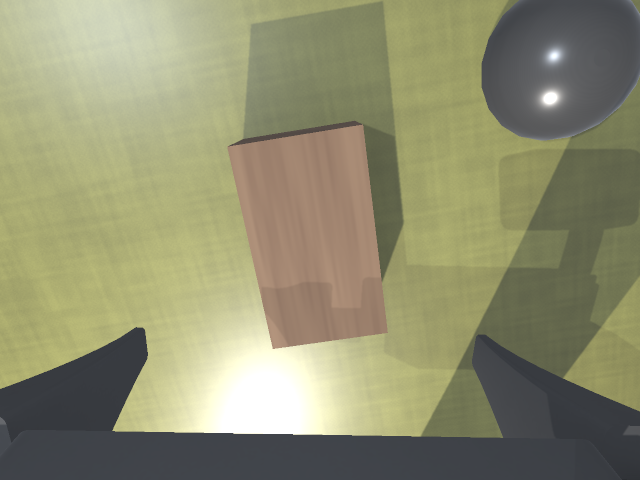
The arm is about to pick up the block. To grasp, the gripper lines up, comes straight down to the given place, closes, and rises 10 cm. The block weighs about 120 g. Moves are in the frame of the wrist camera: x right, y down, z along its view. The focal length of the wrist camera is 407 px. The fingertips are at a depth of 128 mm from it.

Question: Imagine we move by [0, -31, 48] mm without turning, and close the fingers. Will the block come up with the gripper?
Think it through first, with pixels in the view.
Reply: Open fingertips: [194, 242] and [432, 247]
Their height above the table: 43 mm
Way in: clear.
Between the pads: nothing. They close 5 mm short of it.
Answer: No

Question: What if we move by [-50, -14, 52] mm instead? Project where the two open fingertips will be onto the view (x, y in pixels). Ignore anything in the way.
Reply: [82, 281] and [317, 286]

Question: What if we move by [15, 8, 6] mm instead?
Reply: [199, 361] and [511, 367]

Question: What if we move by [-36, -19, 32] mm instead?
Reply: [89, 273] and [352, 279]

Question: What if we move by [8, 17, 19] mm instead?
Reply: [190, 375] and [474, 381]

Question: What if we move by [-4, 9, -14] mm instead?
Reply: [108, 386] and [477, 393]

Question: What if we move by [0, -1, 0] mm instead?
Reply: [146, 339] and [473, 346]
